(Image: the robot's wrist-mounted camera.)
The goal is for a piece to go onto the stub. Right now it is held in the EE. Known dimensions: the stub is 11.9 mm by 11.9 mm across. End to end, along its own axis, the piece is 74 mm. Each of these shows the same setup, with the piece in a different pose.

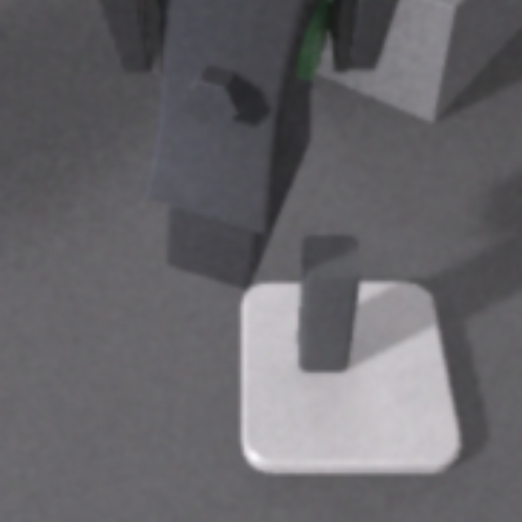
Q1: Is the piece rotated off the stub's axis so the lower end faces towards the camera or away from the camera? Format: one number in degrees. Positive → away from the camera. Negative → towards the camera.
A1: -1

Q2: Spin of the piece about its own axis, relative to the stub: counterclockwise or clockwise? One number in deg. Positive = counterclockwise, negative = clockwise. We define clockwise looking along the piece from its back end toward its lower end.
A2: -18
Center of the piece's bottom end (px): (220, 247)
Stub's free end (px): (331, 256)
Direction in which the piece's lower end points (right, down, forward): [-0.09, 0.70, 0.70]
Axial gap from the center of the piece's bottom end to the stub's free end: 3.0 mm

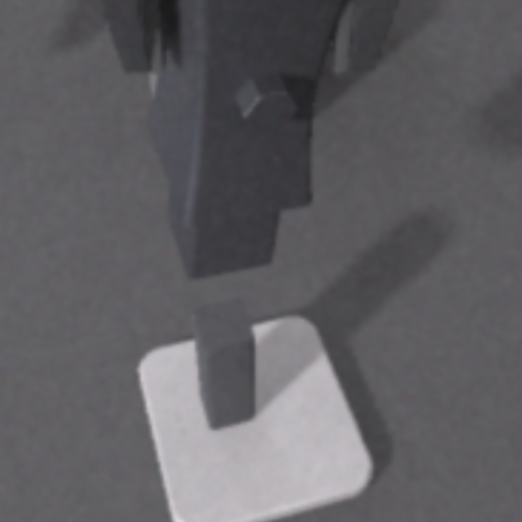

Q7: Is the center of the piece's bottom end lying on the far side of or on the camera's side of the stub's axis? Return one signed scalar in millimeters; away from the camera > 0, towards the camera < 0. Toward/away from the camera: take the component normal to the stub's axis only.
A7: 9.1

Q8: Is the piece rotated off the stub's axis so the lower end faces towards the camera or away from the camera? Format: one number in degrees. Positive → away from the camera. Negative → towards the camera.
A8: 1

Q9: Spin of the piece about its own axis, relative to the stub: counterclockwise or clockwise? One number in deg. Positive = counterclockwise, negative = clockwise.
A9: 2
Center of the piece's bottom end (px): (219, 240)
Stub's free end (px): (223, 323)
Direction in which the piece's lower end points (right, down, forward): [-0.07, 0.68, 0.73]
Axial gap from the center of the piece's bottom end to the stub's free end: 17.7 mm

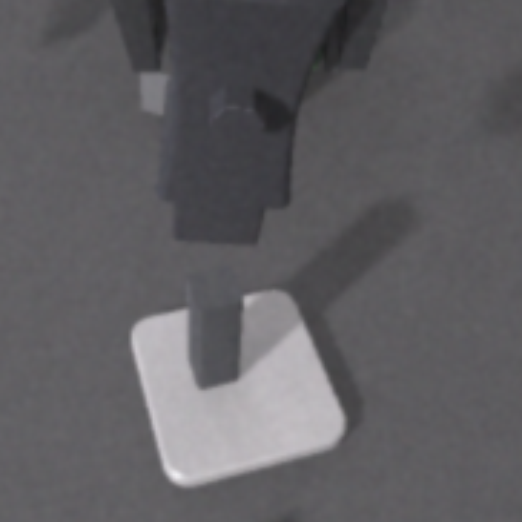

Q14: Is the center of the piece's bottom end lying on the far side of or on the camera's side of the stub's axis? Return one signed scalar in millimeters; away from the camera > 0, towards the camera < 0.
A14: -0.1

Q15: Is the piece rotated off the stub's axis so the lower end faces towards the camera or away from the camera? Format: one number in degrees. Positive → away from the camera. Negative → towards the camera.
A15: 11

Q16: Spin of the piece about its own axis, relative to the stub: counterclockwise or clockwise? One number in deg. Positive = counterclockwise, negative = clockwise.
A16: -17
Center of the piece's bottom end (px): (216, 207)
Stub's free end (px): (215, 287)
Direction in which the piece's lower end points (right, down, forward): [-0.09, 0.55, 0.83]
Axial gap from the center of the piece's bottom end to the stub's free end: 28.1 mm

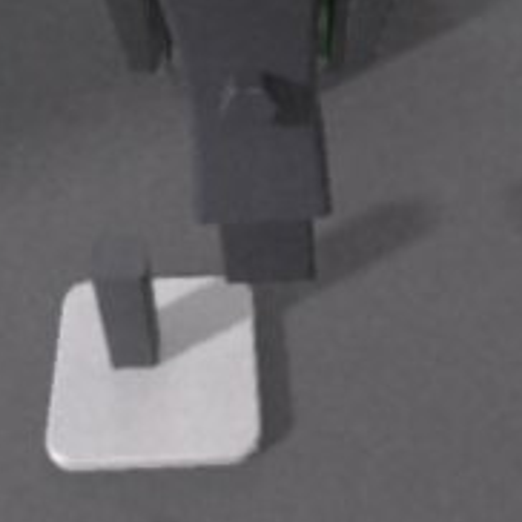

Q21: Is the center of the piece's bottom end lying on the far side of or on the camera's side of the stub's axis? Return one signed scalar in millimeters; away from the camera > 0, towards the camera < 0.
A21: -4.9

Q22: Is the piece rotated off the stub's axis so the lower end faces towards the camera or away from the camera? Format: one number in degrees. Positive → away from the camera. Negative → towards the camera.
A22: -3

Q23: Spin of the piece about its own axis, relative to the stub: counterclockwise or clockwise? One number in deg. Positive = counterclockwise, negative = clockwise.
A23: -3
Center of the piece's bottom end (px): (269, 250)
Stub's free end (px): (118, 255)
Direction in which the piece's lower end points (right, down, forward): [0.10, 0.72, 0.69]
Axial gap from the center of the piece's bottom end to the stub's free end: 3.2 mm

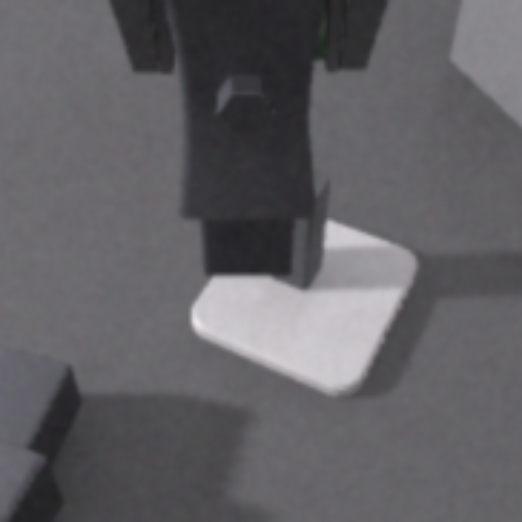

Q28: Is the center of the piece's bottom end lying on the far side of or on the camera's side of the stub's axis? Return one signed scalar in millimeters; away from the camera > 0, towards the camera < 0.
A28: -31.4

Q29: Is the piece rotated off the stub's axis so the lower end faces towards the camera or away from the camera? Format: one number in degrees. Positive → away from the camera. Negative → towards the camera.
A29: 0

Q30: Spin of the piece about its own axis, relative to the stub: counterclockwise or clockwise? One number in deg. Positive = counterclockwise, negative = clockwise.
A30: 28
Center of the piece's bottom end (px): (247, 243)
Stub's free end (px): (301, 179)
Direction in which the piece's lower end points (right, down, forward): [0.02, 0.69, 0.72]
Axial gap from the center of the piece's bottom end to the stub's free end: 11.6 mm

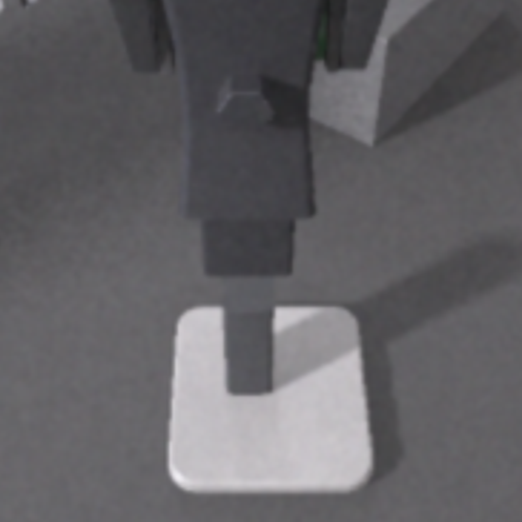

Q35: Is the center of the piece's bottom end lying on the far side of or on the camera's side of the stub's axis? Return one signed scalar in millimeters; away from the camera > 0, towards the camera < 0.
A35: 0.0

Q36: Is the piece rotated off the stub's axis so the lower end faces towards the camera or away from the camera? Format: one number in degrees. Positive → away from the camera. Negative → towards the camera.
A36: 0

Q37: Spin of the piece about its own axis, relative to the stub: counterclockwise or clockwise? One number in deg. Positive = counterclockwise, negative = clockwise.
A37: 0
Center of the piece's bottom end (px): (247, 243)
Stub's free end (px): (248, 290)
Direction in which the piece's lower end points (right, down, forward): [0.02, 0.69, 0.72]
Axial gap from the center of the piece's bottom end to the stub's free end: 16.5 mm
